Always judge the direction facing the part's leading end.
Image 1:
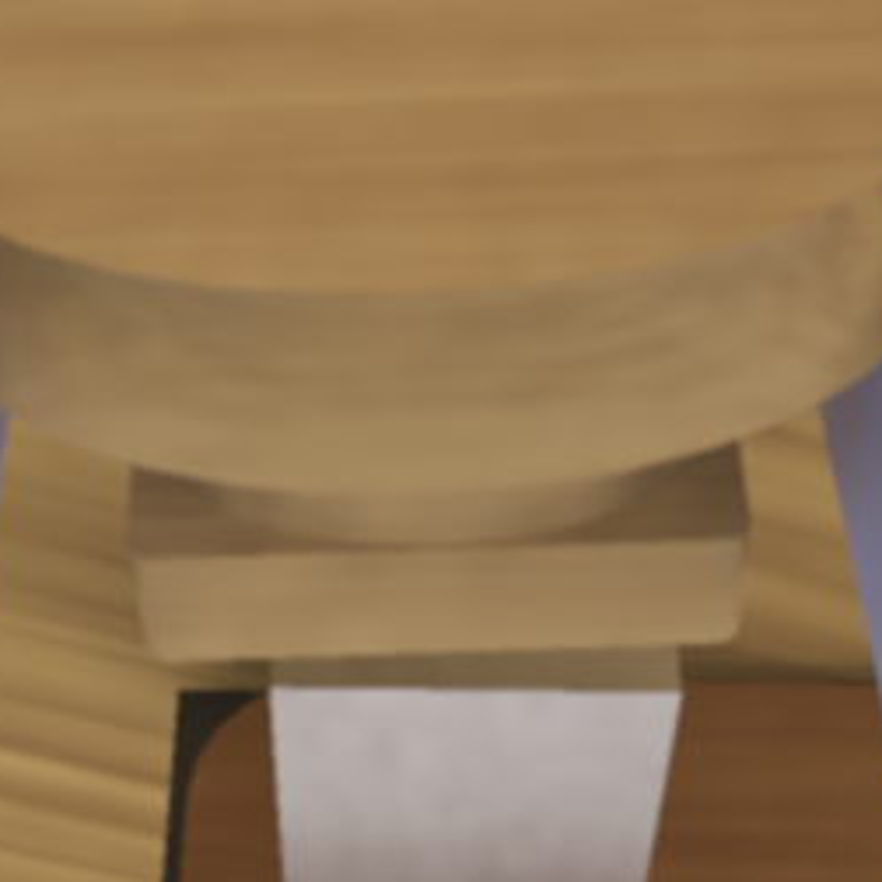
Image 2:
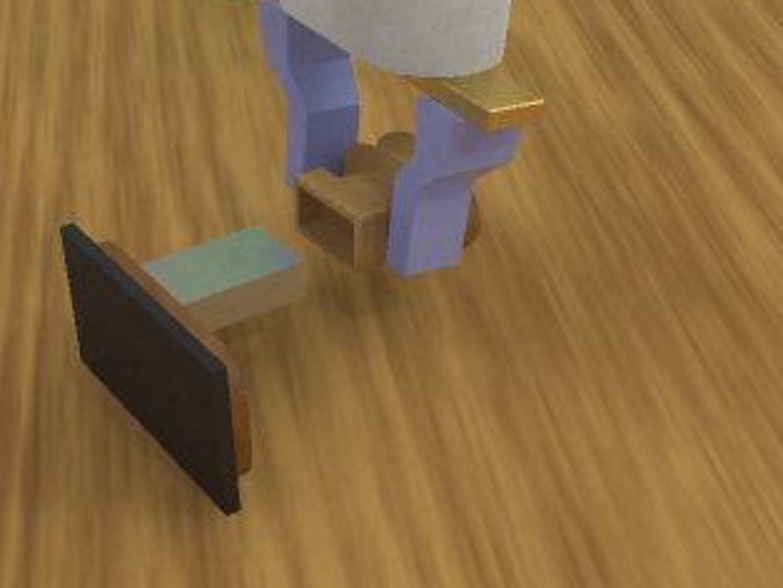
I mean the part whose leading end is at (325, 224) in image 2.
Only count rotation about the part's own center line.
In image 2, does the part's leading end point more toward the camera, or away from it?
toward
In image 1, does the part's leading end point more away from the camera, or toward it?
away
